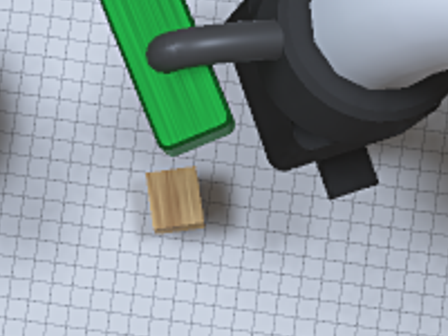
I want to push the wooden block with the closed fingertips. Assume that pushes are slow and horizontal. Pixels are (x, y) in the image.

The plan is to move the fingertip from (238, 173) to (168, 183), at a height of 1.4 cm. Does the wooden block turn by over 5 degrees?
Yes

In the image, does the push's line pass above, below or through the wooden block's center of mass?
Above it
